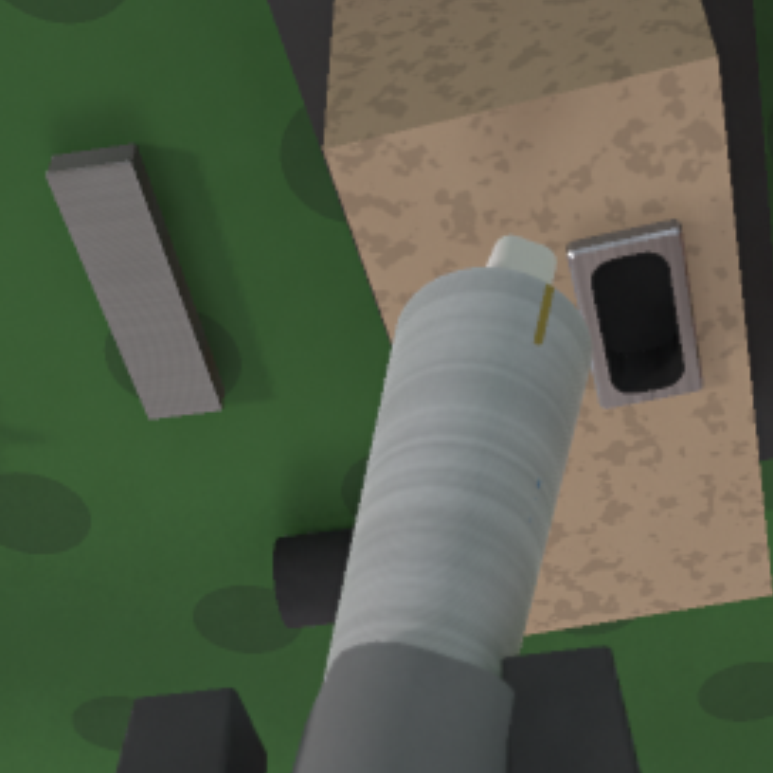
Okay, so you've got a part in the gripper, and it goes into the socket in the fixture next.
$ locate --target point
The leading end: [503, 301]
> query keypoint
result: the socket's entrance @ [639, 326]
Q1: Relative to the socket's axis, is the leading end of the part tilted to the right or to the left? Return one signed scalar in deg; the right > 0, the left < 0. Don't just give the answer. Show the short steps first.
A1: Leading end at [503, 301]
50 mm back along its center line: [417, 681]
If it were straight, that would be at [531, 672]
The difference has a component of 116.1 px to the left
At about 11.65 px/mm, that's 116.1 / 11.65 = 10.0 mm
Its rear end leans asin(10.0 / 50) = 12° that way, so its leading end points to the right
Answer: 12

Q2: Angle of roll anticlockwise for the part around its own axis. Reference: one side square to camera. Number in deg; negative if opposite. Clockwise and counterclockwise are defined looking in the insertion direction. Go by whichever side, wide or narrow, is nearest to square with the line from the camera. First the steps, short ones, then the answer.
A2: Across its leading end, its midline runs from [476, 292] to [530, 311]
Square to the camera, that would run from [475, 295] to [531, 307]
So it's rolled about 9° clockwise
Answer: -9

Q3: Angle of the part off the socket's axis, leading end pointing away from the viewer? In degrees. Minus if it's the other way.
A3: -1

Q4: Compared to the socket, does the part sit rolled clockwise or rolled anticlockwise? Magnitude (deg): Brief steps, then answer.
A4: Across its leading end, its midline runs from [476, 292] to [530, 311]
Matched to the socket, that would run from [475, 303] to [531, 299]
So it's rolled about 31° clockwise
Answer: clockwise, 31 degrees

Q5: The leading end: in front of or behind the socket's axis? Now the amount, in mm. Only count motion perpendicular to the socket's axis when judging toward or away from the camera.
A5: in front, 15.1 mm

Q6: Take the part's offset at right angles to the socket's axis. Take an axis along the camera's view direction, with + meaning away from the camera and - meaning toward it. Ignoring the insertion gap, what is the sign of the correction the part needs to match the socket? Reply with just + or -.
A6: +

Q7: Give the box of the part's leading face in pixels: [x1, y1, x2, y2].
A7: [452, 230, 559, 365]

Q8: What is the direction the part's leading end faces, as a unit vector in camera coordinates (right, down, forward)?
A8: [0.19, -0.76, 0.62]

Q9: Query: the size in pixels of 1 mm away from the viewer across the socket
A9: 6.4

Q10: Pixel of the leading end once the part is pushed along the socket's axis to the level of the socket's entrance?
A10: [499, 244]
